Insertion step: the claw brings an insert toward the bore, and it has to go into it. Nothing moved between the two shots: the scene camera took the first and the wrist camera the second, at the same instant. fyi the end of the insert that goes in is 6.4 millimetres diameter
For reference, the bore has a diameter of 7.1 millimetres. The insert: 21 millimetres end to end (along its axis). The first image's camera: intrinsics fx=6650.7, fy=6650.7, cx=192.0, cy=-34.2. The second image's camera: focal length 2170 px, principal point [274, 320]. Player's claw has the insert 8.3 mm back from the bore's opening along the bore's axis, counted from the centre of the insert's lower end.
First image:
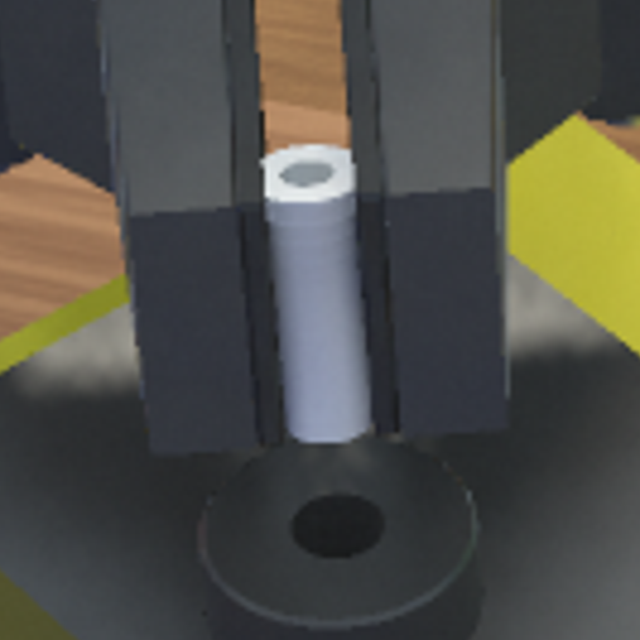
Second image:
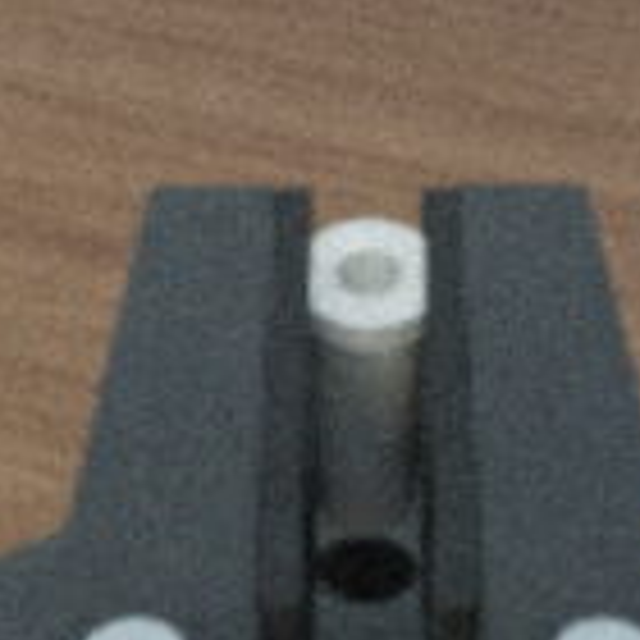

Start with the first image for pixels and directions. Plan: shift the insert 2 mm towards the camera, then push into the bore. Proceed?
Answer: No. Tilt the insert's top 12° towards the camera, pivoting on its tip. Then make that move, and push it straight in.

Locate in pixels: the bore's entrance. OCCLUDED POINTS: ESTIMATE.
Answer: [337, 526]

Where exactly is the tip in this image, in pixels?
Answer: [329, 421]

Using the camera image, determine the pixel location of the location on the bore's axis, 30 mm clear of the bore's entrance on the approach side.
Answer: [313, 220]

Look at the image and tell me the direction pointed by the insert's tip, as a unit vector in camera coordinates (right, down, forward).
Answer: [0.09, 0.89, 0.45]

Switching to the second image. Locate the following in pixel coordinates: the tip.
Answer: [366, 498]

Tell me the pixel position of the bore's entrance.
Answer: [366, 569]

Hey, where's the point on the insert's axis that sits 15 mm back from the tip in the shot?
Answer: [368, 342]

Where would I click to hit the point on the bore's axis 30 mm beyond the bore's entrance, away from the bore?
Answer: [365, 194]

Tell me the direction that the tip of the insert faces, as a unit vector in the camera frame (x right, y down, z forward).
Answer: [0.02, 0.69, 0.73]

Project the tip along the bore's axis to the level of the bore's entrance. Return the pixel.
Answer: [367, 593]

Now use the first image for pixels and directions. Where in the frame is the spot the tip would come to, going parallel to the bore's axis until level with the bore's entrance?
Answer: [335, 503]
